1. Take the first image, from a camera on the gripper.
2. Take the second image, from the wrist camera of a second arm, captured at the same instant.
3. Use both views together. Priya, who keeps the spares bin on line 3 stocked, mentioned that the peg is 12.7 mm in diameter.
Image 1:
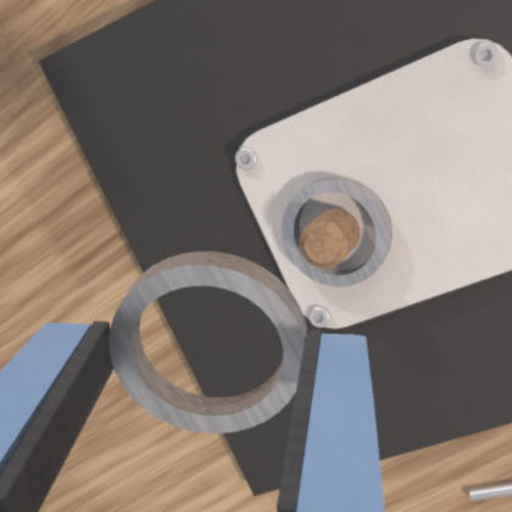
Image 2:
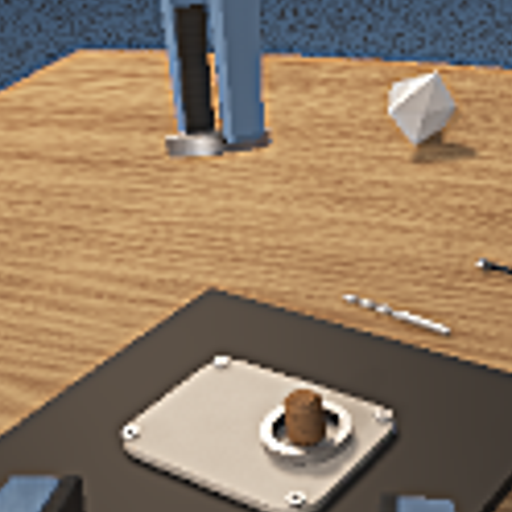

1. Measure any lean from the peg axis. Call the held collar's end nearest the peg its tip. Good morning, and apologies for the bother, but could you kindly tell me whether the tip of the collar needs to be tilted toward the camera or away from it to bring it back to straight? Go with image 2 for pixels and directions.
Away

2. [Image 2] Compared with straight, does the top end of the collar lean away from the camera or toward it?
away

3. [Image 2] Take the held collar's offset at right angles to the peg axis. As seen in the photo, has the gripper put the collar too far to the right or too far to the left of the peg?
It has put it too far to the left.

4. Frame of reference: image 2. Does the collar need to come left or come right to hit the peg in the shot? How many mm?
Right, 14.1 mm

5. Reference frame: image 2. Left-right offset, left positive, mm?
14.1 mm

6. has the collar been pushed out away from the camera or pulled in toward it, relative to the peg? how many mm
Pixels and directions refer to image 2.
pushed out away from the camera, 4.2 mm

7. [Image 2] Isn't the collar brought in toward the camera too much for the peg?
No
